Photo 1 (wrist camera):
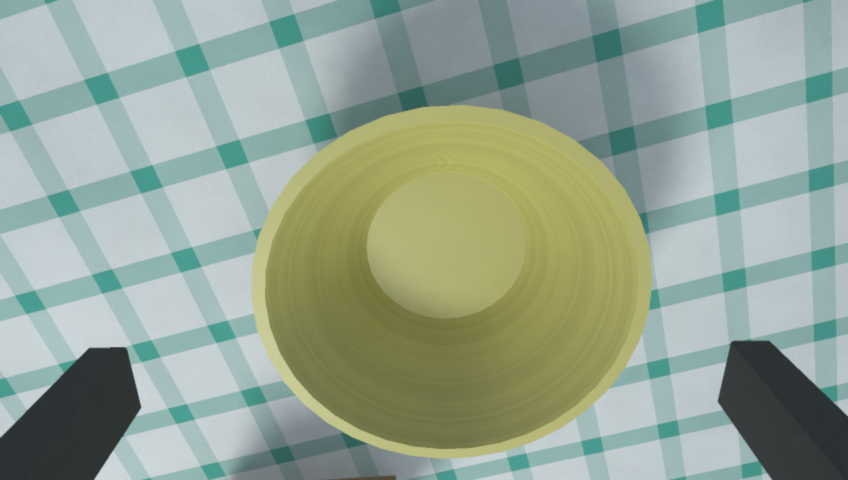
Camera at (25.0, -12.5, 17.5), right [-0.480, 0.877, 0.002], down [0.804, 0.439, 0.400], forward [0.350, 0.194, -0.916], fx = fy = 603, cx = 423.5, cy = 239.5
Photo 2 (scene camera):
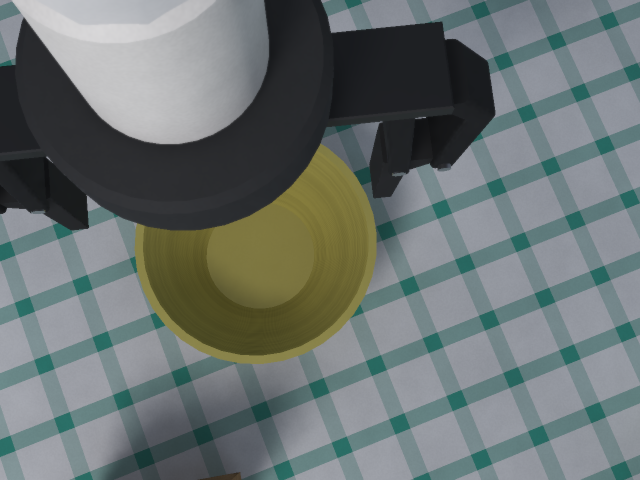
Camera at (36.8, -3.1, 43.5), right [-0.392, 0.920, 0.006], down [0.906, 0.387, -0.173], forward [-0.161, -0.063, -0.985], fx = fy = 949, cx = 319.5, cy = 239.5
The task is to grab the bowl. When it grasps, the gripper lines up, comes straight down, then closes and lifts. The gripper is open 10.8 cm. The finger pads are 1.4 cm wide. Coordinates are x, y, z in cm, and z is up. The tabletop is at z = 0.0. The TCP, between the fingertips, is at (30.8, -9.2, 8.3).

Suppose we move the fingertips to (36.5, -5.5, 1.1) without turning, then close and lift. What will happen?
It slips out as the fingers close.
